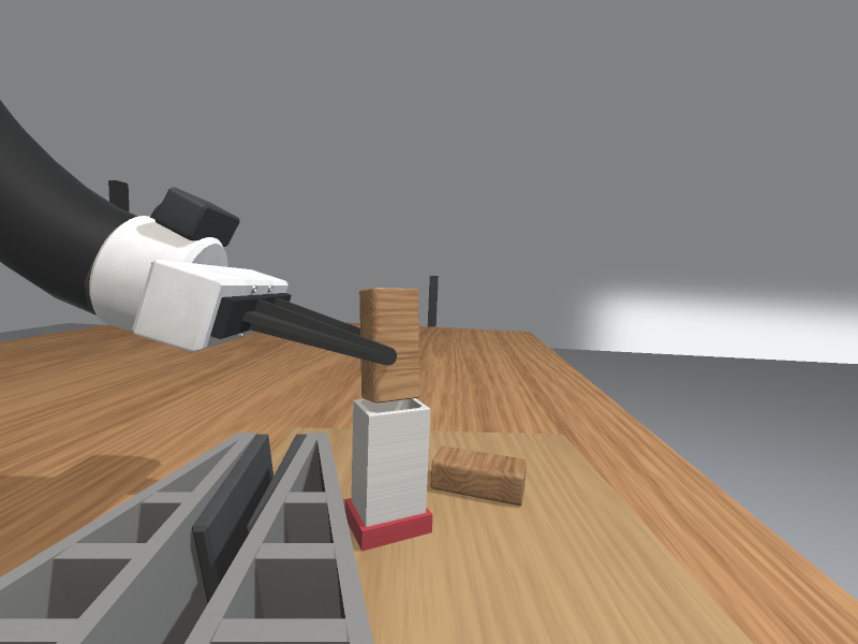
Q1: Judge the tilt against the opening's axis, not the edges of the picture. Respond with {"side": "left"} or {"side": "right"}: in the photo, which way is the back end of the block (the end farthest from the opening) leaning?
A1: {"side": "left"}
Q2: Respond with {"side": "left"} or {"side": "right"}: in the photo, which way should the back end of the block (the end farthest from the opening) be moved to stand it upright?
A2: {"side": "right"}
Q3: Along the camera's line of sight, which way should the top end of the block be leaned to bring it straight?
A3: Toward the camera
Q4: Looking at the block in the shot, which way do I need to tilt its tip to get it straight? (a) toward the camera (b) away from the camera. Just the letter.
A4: b
